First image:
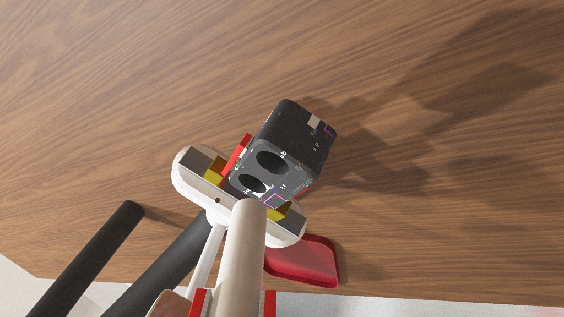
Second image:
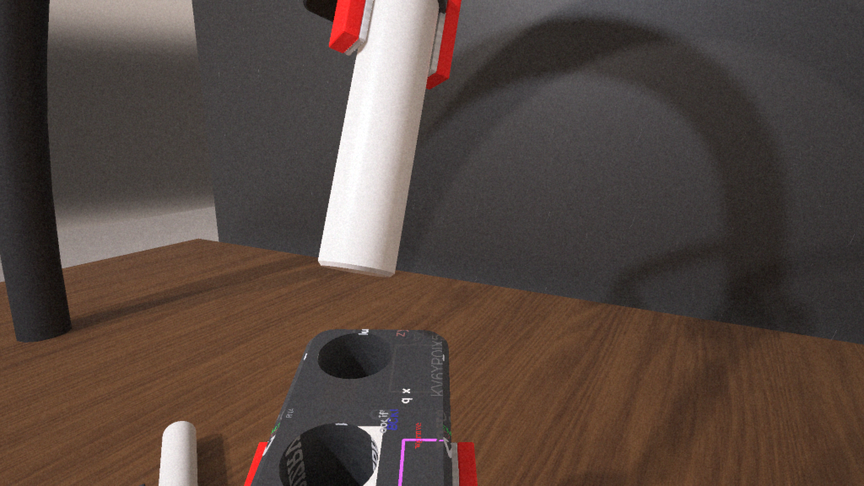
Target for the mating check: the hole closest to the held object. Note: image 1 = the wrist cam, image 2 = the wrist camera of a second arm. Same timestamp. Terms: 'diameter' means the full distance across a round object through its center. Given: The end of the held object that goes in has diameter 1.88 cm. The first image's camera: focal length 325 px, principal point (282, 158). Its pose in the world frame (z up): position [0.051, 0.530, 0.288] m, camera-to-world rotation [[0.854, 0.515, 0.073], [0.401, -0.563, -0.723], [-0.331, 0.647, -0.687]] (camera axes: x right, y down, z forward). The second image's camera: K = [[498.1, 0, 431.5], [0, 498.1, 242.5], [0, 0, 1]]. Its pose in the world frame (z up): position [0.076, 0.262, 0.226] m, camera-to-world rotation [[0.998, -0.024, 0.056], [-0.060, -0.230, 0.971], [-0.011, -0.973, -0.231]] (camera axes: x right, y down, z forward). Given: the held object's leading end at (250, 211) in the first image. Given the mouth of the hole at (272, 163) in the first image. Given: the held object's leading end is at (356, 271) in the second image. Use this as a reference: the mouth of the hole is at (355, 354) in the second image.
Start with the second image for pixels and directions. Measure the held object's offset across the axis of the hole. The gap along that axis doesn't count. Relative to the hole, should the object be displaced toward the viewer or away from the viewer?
Away from the viewer
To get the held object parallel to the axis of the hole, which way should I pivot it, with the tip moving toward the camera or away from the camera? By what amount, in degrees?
away, 30°
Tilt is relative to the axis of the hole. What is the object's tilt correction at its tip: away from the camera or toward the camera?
The tip needs 30° away from the camera.
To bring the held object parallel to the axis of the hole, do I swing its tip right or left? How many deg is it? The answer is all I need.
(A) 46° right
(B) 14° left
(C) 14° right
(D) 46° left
C
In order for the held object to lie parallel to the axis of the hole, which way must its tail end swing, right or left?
left
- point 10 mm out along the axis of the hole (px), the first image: (264, 176)
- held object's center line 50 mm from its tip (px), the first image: (238, 289)
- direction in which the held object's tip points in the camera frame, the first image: [0.01, -0.50, 0.87]
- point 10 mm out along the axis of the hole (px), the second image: (353, 324)
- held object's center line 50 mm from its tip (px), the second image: (389, 80)
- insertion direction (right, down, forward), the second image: [0.00, 0.91, 0.41]
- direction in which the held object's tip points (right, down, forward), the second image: [-0.16, 0.98, -0.13]
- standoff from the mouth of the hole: 29.3 mm
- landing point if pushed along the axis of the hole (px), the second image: (362, 368)
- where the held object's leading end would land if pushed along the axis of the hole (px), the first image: (272, 169)
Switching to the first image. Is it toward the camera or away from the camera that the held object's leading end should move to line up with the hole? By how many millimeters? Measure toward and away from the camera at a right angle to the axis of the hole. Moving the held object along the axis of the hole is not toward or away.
toward, 6.3 mm
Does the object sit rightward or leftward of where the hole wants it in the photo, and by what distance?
Rightward, 2.0 mm
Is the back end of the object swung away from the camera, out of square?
No
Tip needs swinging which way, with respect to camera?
Toward the camera.
